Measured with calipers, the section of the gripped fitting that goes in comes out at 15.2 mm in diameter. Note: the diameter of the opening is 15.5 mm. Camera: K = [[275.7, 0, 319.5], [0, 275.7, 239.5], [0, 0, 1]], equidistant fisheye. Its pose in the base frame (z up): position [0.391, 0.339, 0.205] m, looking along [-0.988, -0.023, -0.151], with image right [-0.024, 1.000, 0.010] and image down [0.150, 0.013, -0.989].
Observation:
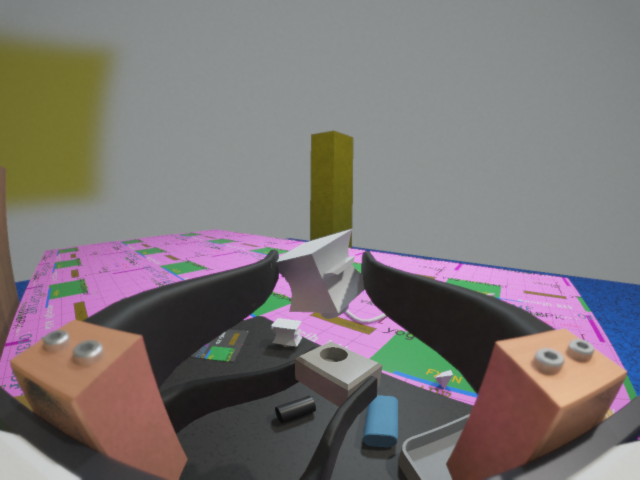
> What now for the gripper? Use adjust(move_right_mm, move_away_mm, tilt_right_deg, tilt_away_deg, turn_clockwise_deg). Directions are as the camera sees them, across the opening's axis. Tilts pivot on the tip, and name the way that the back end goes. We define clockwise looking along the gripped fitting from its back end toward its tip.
adjust(-0.3, 6.1, 25, 0, 0)
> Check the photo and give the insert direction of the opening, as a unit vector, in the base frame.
[0.00, -0.01, -1.00]
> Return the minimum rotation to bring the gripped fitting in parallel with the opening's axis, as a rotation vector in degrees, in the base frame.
[-25, 1, 0]
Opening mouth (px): (333, 354)
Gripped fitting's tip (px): (336, 311)
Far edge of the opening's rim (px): (334, 347)
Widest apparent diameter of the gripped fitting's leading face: 27 px
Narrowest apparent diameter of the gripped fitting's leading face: 10 px
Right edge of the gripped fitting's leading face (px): (348, 306)
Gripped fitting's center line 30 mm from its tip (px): (311, 256)
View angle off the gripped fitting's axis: 68 degrees
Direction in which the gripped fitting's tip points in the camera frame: [0.40, 0.91, 0.12]
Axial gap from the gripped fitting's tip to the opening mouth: 29 mm
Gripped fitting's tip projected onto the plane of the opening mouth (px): (334, 360)
